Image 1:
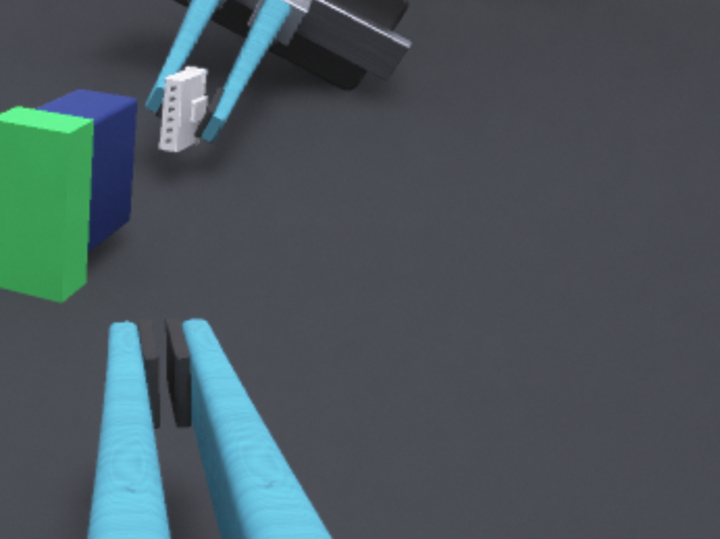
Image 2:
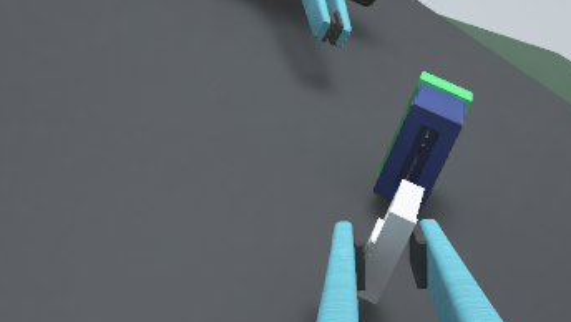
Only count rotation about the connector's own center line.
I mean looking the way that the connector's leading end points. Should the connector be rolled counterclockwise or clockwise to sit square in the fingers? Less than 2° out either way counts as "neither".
counterclockwise

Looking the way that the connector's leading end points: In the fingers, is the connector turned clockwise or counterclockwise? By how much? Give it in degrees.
clockwise, 23°

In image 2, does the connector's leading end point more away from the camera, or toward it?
away
